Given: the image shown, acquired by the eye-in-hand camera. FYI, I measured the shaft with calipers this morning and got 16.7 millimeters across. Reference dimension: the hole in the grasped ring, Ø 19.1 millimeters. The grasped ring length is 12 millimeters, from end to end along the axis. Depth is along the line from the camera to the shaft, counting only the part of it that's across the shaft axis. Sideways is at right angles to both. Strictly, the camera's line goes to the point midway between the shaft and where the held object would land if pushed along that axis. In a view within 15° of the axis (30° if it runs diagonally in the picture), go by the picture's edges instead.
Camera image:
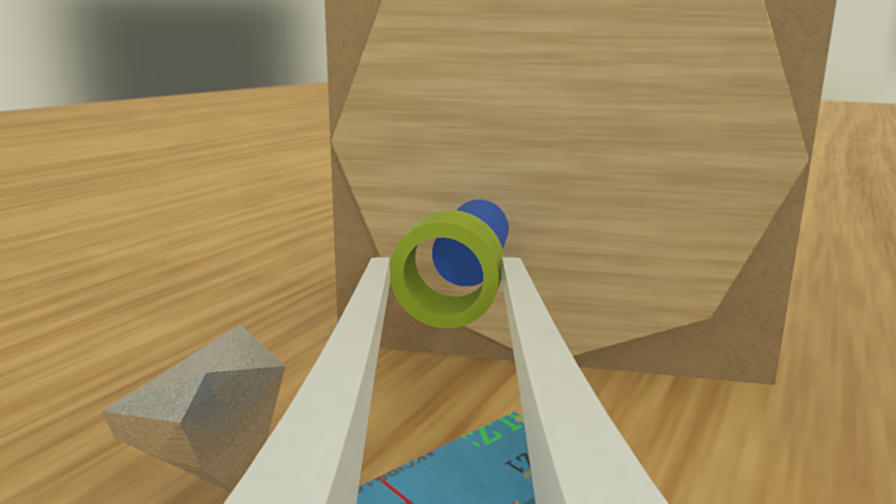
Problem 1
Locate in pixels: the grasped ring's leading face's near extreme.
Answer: (477, 217)

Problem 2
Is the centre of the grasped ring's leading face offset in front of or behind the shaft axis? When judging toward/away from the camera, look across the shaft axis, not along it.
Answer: Behind

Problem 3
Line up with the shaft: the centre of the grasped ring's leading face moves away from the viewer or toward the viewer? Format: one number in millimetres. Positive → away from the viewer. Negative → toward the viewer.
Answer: -2

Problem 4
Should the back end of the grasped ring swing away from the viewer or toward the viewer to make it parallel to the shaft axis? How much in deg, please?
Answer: 0°

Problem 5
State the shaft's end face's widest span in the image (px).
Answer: 67

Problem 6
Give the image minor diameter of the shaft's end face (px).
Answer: 62

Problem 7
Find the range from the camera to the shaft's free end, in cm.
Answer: 17.4 cm

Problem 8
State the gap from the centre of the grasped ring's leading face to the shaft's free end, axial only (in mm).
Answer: 2

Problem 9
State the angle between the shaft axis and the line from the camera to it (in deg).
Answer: 20

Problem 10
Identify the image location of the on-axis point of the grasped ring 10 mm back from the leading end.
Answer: (444, 273)

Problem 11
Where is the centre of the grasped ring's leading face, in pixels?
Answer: (452, 260)

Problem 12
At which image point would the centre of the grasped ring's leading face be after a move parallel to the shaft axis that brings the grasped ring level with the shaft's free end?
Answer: (453, 258)

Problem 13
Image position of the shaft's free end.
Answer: (464, 255)

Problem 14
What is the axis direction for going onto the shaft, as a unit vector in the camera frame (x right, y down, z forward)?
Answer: [0.19, -0.28, 0.94]

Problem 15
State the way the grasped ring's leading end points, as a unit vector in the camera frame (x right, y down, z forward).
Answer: [0.19, -0.28, 0.94]
